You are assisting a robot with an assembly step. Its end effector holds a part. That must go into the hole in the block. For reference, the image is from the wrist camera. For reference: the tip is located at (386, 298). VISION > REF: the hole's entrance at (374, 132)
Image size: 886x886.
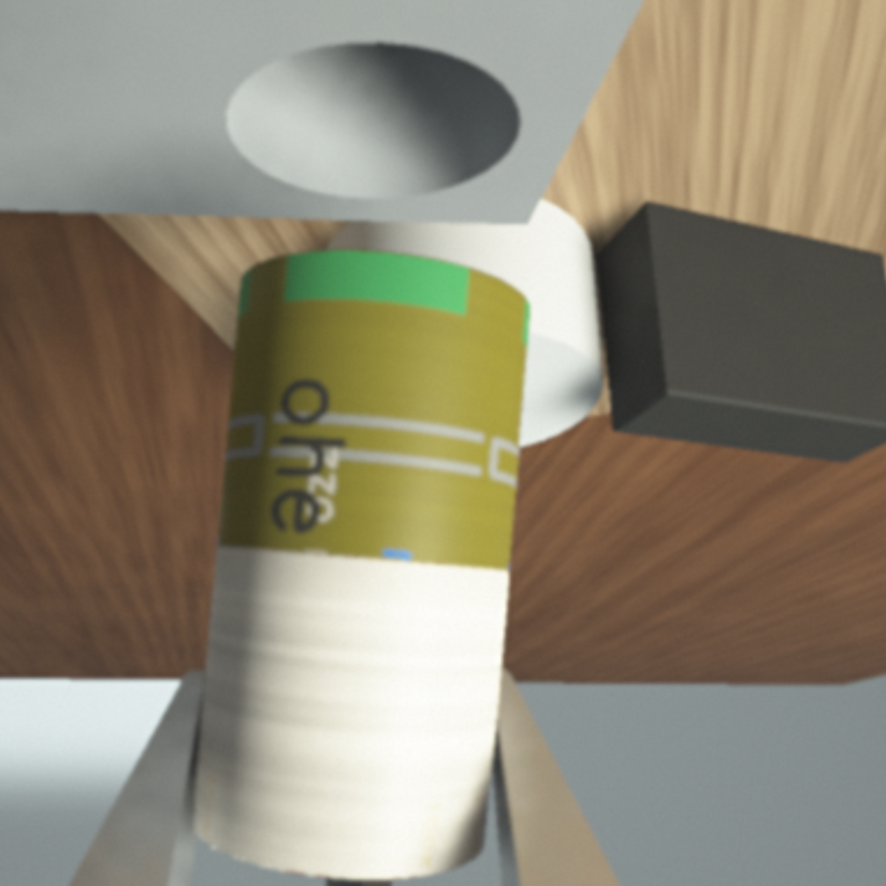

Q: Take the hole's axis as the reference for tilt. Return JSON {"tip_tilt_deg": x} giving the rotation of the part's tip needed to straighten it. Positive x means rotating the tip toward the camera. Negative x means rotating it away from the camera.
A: {"tip_tilt_deg": -3}

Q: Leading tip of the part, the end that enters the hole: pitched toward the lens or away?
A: Toward the lens

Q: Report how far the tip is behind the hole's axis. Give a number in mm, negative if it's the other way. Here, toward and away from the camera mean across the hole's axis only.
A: -1.8

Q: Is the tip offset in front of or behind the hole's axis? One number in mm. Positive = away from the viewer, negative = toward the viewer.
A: -1.8
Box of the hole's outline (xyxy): [226, 42, 520, 198]
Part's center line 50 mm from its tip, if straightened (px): (386, 740)
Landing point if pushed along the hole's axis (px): (385, 124)
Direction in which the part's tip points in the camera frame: [0.09, -1.00, 0.00]
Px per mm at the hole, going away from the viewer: 4.5

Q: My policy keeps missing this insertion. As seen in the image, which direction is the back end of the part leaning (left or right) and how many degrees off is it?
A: Left, 5 degrees

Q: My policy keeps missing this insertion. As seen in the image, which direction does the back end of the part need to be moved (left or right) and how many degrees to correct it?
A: Right, 5 degrees
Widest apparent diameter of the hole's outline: 294 px
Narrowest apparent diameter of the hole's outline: 155 px
